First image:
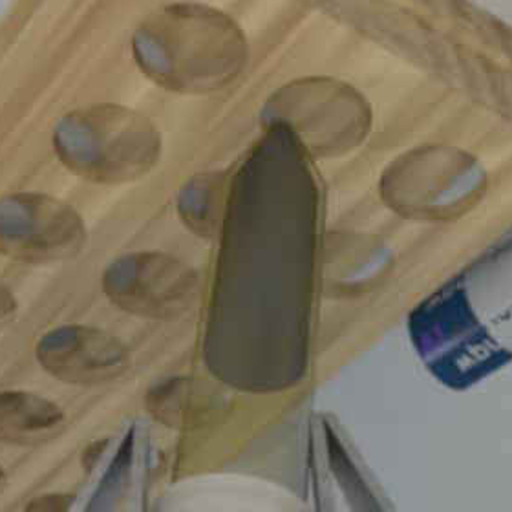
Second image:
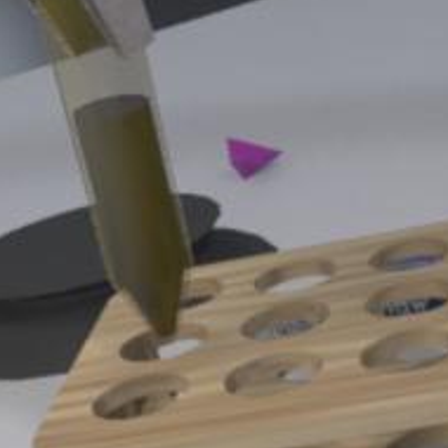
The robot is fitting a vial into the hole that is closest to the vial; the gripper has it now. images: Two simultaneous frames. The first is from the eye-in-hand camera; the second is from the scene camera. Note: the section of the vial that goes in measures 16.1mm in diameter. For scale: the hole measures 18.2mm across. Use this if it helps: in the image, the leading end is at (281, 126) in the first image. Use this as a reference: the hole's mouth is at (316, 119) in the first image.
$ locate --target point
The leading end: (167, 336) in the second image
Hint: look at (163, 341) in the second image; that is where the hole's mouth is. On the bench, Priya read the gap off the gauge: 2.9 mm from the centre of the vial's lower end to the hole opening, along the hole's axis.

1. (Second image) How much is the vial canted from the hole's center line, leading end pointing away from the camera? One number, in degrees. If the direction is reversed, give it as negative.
+5
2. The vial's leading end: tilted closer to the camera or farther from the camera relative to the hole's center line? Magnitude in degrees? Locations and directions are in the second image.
farther, 5 degrees
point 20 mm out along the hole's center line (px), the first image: (321, 208)
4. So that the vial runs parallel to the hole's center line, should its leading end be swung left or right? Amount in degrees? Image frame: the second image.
right, 2 degrees
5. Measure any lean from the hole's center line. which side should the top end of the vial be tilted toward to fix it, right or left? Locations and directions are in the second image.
left
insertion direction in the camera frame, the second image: [0.21, 0.88, 0.43]
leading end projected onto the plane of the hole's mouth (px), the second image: (171, 350)
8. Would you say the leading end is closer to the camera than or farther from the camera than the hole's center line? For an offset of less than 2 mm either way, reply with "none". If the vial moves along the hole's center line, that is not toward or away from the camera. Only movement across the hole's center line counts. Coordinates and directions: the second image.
closer
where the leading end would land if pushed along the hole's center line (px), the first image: (281, 114)
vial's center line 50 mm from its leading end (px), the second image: (105, 82)
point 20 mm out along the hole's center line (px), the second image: (136, 246)
